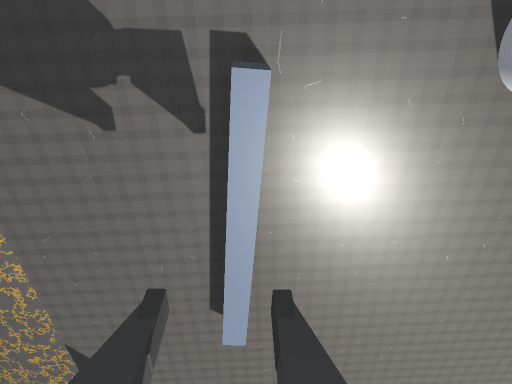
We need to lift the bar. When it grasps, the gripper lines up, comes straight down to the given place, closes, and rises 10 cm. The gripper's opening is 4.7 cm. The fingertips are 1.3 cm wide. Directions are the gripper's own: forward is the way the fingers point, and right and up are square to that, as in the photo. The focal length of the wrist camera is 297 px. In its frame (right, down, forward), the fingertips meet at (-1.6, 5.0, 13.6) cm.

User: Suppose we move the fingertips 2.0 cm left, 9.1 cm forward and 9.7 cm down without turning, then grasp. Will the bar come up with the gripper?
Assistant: No.

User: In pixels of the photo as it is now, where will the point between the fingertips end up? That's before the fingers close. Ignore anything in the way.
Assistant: (208, 293)

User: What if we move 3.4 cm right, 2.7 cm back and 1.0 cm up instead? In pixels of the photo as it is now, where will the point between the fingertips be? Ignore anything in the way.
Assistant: (307, 340)

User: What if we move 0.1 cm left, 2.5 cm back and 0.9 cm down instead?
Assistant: (213, 366)
